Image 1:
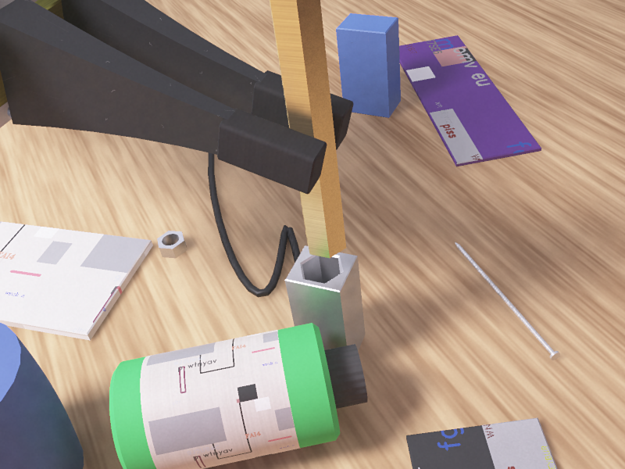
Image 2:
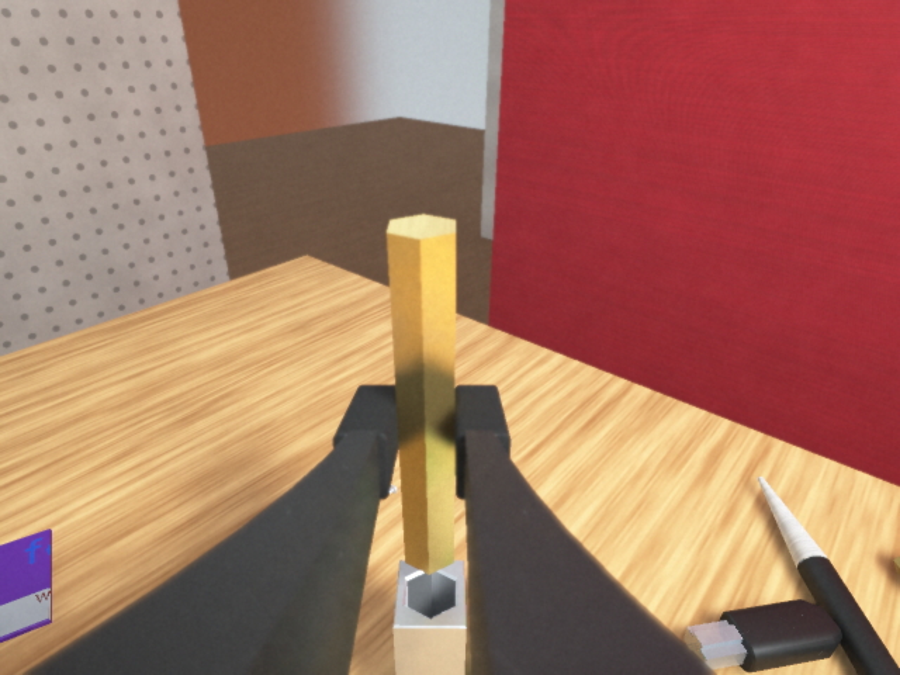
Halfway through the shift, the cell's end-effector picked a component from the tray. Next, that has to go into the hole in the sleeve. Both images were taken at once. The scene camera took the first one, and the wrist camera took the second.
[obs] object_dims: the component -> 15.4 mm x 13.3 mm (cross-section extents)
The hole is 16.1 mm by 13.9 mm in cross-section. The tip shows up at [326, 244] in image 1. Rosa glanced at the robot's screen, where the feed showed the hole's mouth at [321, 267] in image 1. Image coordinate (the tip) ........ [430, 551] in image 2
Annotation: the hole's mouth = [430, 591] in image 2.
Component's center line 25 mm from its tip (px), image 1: [319, 189]
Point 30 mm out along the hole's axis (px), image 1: [312, 205]
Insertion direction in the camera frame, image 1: [0.11, 0.73, 0.67]
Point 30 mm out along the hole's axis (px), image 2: [430, 514]
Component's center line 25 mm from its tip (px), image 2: [428, 483]
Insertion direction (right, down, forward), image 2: [-0.01, 0.87, 0.49]
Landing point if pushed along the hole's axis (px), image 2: [430, 581]
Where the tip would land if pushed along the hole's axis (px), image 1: [329, 268]
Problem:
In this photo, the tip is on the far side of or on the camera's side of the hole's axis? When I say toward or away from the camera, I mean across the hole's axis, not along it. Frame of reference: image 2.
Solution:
Far side
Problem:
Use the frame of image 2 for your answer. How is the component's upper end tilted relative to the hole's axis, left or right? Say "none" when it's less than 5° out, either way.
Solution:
none
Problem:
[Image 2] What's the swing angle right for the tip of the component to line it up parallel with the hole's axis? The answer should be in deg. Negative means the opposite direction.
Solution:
-0.7
